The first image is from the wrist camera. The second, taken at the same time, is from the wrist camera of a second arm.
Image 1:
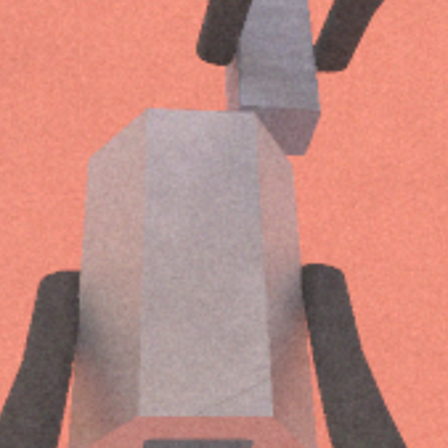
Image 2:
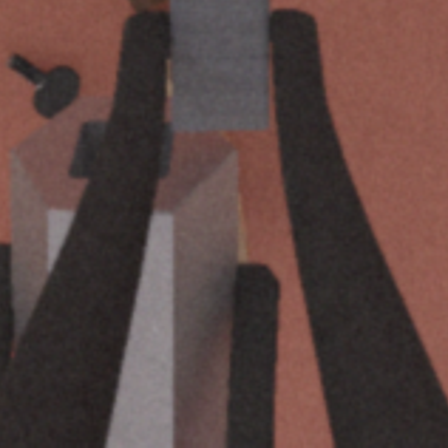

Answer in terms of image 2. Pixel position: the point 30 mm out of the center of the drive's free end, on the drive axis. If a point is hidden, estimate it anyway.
(219, 310)
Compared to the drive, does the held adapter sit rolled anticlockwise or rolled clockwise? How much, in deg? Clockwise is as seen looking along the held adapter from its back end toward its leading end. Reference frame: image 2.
anticlockwise, 2°
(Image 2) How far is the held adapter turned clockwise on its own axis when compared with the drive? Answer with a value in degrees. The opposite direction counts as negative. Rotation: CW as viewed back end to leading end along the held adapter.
-2
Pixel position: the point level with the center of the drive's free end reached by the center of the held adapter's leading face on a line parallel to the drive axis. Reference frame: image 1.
(191, 125)
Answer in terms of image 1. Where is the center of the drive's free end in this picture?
(273, 131)
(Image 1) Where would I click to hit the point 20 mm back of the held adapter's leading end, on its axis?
(192, 288)
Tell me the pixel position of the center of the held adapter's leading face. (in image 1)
(191, 160)
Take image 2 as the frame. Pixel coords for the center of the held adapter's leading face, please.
(123, 148)
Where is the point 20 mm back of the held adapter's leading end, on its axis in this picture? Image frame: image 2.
(124, 286)
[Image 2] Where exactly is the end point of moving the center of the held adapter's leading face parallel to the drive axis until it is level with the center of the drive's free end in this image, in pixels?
(123, 105)
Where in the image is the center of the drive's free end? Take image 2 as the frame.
(220, 103)
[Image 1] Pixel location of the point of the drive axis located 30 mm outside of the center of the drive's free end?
(287, 319)
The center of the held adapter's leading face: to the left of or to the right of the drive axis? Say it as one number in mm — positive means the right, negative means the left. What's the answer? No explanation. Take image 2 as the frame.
-12.9
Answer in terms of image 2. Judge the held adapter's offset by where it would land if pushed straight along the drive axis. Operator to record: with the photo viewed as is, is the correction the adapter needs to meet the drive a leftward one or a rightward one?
Rightward
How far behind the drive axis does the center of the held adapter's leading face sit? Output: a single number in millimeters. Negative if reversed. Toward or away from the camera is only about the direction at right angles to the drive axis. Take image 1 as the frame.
-2.5
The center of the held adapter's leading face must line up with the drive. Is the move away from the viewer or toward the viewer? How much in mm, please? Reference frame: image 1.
away, 2.5 mm
